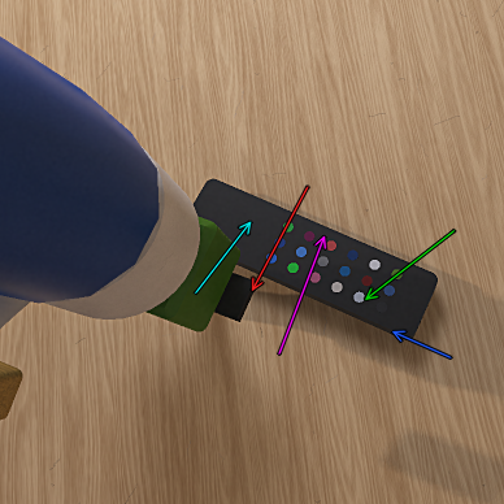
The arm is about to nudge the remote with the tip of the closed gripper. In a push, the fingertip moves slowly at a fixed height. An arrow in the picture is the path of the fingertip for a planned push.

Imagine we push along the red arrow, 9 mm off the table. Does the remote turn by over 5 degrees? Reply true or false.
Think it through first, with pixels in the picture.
The push goes from (307, 187) to (252, 289).
In the picture, it goes mostly down.
The center of mass is at (309, 258).
The push's line passes left of the center of mass.
Pushing down, left of the center of mass, turns it counterclockwise.
Answer: true
